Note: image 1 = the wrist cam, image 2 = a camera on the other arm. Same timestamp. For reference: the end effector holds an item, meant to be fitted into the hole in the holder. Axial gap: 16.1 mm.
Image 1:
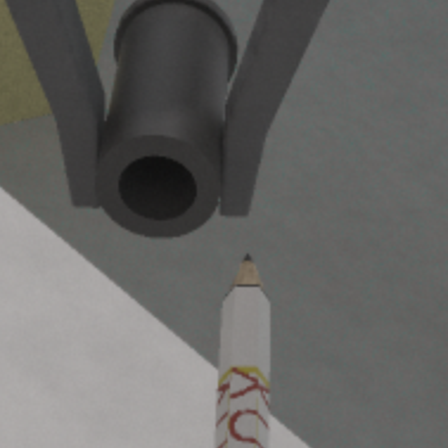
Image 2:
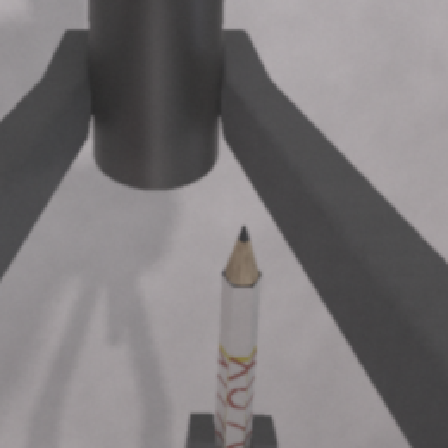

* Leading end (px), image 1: [248, 255]
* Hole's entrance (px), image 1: [157, 188]
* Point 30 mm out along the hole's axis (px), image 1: [141, 310]
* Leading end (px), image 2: [244, 226]
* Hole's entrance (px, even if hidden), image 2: [155, 150]
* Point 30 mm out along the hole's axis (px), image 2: [155, 286]
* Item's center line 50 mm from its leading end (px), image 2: [233, 424]
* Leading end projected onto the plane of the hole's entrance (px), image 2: [248, 150]
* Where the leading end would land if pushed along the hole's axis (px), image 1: [250, 193]
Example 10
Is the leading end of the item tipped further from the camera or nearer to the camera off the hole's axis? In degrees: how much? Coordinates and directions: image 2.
0°
